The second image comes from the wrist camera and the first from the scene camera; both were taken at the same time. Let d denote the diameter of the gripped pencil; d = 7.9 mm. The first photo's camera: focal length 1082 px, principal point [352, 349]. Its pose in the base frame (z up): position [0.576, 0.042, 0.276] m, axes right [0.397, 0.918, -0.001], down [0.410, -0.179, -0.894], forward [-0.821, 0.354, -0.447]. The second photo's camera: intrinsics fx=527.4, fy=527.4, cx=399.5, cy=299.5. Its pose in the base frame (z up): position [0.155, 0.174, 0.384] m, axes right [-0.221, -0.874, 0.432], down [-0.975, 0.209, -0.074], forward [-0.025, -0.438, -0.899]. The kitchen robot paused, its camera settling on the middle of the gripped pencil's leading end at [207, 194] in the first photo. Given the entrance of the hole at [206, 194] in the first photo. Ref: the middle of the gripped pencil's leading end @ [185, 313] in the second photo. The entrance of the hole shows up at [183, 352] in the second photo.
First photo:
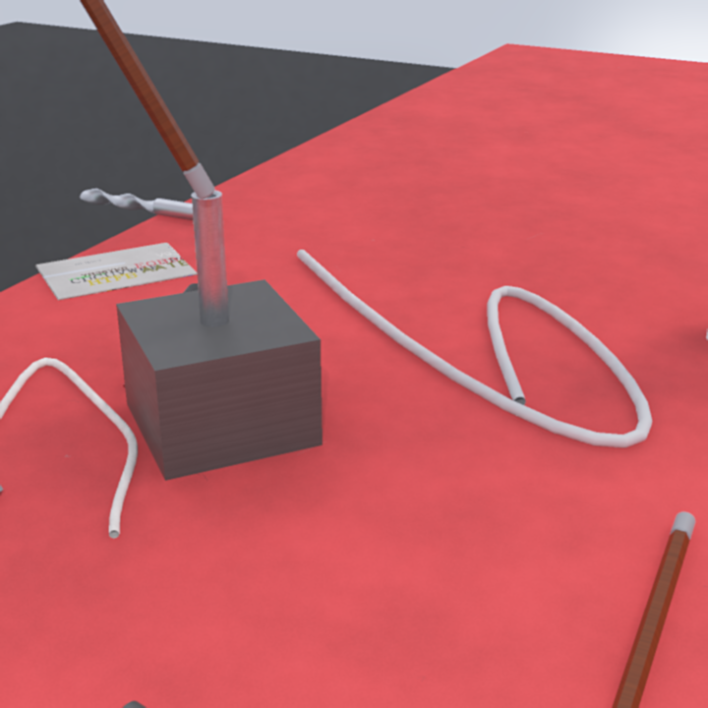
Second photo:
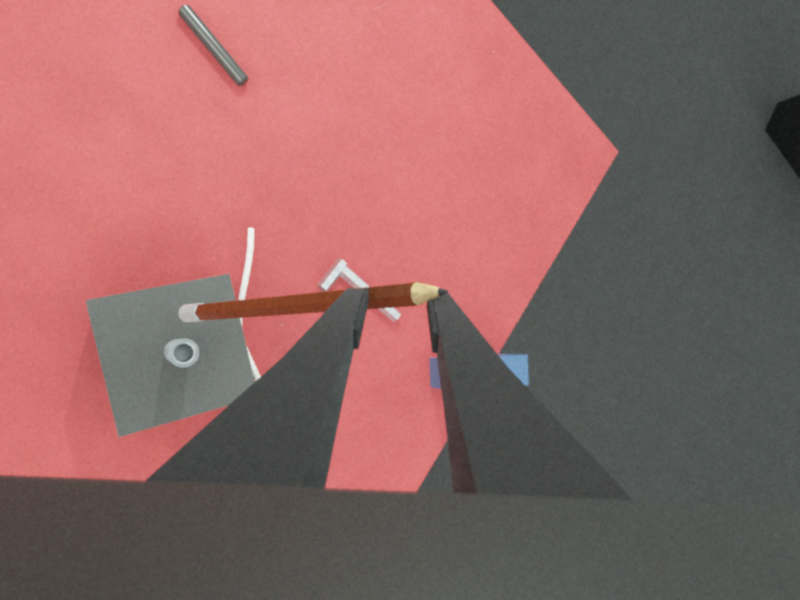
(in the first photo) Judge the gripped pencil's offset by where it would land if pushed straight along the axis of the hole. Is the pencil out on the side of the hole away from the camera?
No
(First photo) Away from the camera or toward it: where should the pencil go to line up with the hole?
Away from it
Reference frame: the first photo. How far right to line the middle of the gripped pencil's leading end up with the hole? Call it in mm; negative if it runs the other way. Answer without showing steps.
-0.4
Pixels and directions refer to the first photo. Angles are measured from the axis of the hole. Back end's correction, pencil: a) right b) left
a
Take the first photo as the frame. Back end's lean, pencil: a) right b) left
b
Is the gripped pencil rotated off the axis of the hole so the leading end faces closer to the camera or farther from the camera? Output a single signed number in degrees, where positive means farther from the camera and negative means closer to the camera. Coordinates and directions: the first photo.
+1
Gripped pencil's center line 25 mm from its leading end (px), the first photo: [176, 142]
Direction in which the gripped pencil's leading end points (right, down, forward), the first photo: [0.43, 0.77, 0.47]
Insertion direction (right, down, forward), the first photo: [0.00, 0.89, 0.45]
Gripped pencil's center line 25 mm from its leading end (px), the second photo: [218, 310]
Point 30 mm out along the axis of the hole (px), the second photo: [188, 354]
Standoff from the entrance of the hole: 5.6 mm
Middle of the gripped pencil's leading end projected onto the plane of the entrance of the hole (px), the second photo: [185, 314]
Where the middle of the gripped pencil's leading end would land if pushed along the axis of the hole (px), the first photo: [208, 207]
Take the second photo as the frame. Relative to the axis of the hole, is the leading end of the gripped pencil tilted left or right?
Left
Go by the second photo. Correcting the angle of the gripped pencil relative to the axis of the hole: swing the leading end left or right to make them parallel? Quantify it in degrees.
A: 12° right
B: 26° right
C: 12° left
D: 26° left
B
